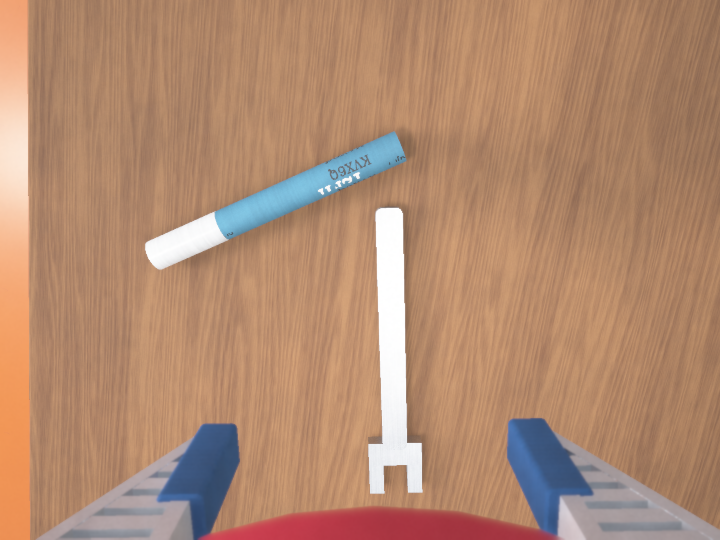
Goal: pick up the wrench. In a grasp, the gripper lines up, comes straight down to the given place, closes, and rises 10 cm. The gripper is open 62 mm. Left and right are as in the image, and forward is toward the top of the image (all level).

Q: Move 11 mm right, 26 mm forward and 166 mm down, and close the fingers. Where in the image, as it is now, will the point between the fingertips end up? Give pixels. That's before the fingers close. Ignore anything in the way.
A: (390, 228)

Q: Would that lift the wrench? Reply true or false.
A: true
